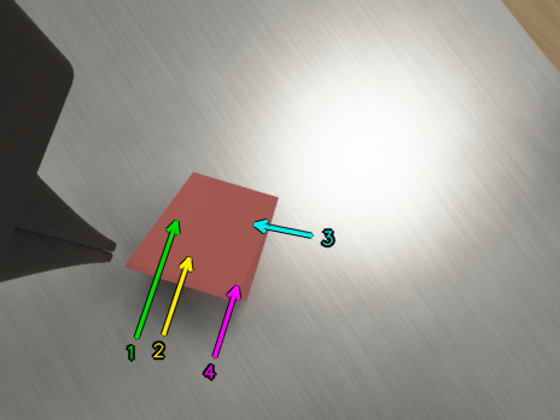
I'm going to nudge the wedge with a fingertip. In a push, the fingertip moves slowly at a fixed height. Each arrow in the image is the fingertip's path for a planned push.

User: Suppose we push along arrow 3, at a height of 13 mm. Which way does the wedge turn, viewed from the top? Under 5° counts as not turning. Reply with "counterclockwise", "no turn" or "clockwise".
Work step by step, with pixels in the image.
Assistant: The push goes from (310, 235) to (255, 224).
In the image, it goes mostly left.
The center of mass is at (209, 247).
The push's line passes above the center of mass.
Pushing left, above the center of mass, turns it counterclockwise.
Answer: counterclockwise
